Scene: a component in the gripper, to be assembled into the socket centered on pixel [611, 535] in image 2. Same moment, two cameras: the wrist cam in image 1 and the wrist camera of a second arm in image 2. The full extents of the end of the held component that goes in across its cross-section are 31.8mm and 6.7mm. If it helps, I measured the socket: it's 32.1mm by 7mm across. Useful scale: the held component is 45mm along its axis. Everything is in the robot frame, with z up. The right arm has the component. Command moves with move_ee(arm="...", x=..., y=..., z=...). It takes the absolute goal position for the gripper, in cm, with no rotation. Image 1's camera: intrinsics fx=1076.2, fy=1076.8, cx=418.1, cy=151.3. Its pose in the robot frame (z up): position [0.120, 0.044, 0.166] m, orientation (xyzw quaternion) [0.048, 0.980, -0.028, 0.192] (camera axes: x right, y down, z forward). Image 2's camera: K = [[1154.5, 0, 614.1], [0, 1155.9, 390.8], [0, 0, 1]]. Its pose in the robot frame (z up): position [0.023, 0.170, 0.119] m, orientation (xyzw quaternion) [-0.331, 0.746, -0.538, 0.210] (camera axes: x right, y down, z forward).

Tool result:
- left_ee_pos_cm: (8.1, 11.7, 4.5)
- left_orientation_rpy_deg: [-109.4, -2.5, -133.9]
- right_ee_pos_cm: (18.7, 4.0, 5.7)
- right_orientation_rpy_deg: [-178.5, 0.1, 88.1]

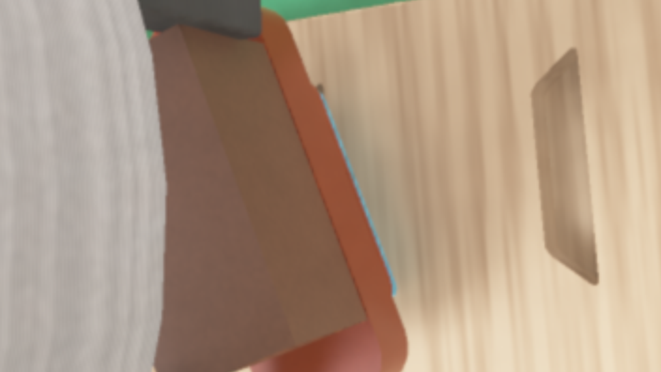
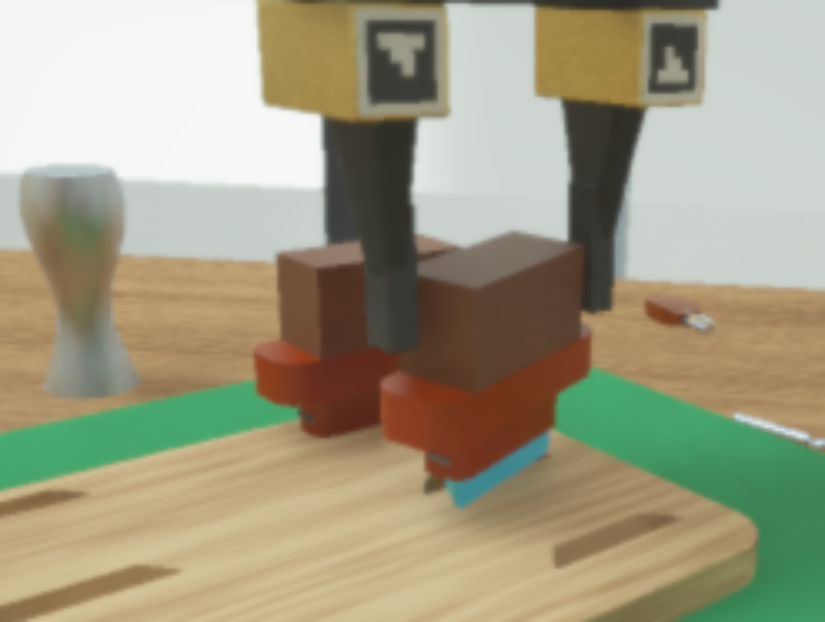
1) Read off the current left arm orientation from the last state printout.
[-109.4, -2.5, -133.9]
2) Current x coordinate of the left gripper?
8.1 cm
